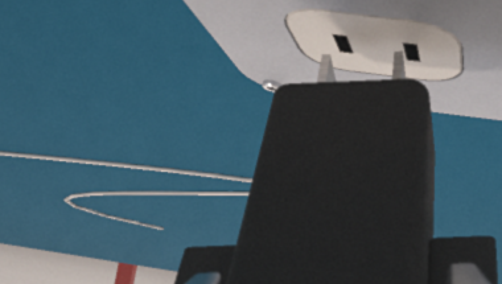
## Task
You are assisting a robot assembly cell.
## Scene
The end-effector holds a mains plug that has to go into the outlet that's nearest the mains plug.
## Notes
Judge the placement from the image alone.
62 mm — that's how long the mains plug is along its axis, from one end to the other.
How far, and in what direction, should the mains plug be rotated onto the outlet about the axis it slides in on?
3 degrees clockwise
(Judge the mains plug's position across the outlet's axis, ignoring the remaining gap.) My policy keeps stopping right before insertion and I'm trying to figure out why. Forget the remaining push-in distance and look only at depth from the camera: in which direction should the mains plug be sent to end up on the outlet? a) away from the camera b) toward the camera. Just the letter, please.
a
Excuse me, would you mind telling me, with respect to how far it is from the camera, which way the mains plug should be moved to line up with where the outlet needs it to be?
Farther from the camera
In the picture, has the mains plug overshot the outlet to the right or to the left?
It has overshot to the left.
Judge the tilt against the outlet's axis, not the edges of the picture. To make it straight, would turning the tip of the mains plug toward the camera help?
Yes
